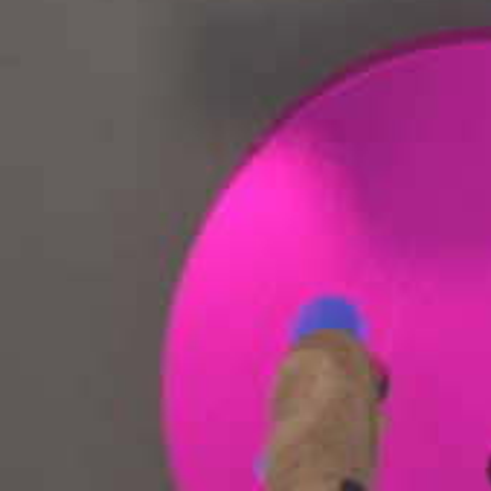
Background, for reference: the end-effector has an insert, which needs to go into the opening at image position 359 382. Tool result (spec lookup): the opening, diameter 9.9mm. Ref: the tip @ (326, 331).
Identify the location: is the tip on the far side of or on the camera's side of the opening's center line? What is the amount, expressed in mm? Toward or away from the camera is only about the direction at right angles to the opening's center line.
camera's side, 24.6 mm
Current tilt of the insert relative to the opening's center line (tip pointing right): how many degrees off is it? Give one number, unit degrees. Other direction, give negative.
-1
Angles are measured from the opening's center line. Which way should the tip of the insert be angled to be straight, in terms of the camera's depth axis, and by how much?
Toward the camera, 4°
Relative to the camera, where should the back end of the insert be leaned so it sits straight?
Away from the camera
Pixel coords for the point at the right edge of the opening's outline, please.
(389, 382)
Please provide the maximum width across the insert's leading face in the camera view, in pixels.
73 px
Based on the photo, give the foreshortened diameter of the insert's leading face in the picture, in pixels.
68 px
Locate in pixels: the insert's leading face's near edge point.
(328, 295)
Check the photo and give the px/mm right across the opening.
6.2
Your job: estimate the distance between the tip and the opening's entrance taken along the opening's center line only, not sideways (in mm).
29.6 mm
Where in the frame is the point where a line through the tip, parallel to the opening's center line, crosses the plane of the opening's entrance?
(336, 228)
